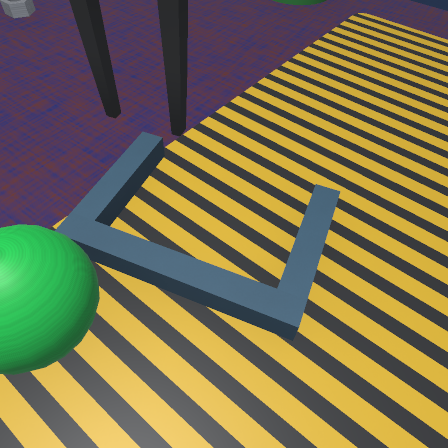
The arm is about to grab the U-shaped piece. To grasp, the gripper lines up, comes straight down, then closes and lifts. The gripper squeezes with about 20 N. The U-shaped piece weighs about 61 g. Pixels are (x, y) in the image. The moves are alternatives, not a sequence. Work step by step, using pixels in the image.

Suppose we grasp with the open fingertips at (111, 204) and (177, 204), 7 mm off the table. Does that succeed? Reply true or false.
Way in: a finger hits the U-shaped piece at (107, 199).
Answer: false

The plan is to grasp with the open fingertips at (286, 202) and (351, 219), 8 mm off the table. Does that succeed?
Way in: clear.
The fingers overlap it by 8 mm from their tips.
Width at the pads: 15 mm
Once gripped, the pads press on it head-on.
Weight: about 61 g
Center of mass: (195, 237), 76 mm horizontally from the middle of where it's gripped
The pads can hold that.
Answer: Yes.

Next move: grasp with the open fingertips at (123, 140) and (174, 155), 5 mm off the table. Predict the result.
Way in: clear.
The fingers overlap it by 11 mm from their tips.
Width at the pads: 14 mm
Once gripped, the pads press on it head-on.
Weight: about 61 g
Center of mass: (195, 237), 83 mm horizontally from the middle of where it's gripped
The pads can hold that.
Answer: It's held firmly, and lifts cleanly.

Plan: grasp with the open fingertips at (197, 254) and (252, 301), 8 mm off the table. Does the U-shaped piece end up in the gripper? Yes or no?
Way in: a finger hits the U-shaped piece at (257, 290).
Answer: No

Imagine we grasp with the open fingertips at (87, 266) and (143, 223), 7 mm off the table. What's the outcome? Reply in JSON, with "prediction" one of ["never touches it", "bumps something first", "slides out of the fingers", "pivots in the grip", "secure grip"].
Way in: a finger hits the ball at (59, 233).
Answer: {"prediction": "bumps something first"}
